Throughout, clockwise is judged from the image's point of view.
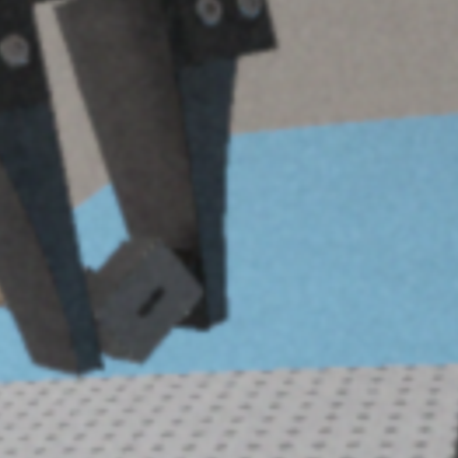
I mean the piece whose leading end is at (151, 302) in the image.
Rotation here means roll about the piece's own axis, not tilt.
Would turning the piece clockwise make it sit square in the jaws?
Yes
